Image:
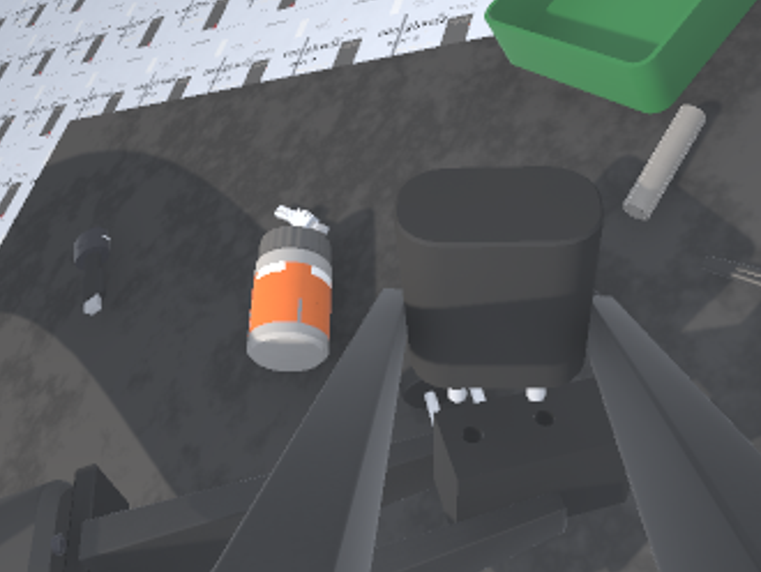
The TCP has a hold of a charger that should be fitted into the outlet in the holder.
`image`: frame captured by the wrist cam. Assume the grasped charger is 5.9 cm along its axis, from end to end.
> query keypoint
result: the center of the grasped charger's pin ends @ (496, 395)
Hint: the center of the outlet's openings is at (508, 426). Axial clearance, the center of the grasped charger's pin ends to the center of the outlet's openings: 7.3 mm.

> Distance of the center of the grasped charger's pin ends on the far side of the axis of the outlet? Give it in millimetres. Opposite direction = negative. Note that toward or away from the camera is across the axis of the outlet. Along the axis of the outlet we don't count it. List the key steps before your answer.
Tip at (496, 395), outlet at (508, 426)
Gap along the axis ≈ 7.3 mm
Pushed straight in, it lands at (495, 415)
Its miss has a component of 9.1 px further from the camera
Scale that way ≈ 3.12 px/mm
Offset = 9.1 / 3.12 = 2.9 mm
So: +2.9

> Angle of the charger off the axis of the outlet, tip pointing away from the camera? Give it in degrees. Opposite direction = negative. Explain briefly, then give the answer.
If it were straight, the charger would be seen about 42° from end-on
It's seen about 37° from end-on
Its back end leans 42 - 37 = 5° nearer to the camera, so its tip points further from the camera
So: +5

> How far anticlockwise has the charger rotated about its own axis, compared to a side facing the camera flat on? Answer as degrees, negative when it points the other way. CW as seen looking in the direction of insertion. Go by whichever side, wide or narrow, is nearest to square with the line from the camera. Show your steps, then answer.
Across its tip, its midline runs from (449, 396) to (544, 395)
Square to the camera, that would run from (449, 395) to (544, 396)
So it's rolled about 2° anticlockwise
So: +2

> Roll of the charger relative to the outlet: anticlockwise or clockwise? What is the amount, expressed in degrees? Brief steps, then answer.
Across its tip, its midline runs from (449, 396) to (544, 395)
Matched to the outlet, that would run from (450, 408) to (541, 384)
So it's rolled about 18° clockwise
So: Clockwise, 18°

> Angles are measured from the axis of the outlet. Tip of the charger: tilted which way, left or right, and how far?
2° to the right

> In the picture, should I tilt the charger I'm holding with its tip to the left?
Yes

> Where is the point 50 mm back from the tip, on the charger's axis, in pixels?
(497, 240)

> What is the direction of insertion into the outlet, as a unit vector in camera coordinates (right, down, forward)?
[-0.01, 0.77, 0.63]

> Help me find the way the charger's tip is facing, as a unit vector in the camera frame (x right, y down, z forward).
[0.03, 0.72, 0.70]

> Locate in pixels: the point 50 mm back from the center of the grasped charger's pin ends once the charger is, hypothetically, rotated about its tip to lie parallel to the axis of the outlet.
(508, 226)
